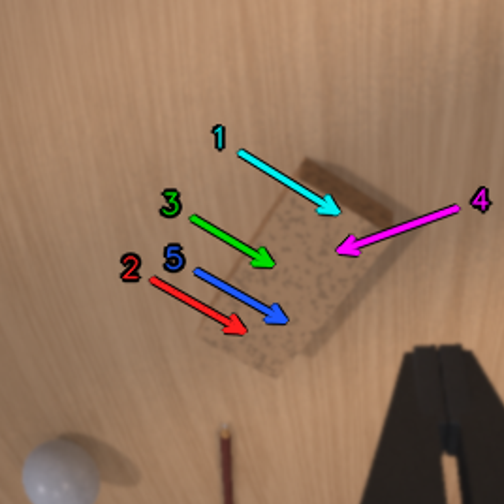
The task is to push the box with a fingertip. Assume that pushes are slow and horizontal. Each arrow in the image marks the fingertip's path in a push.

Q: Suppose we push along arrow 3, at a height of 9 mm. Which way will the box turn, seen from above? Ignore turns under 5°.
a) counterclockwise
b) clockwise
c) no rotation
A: c
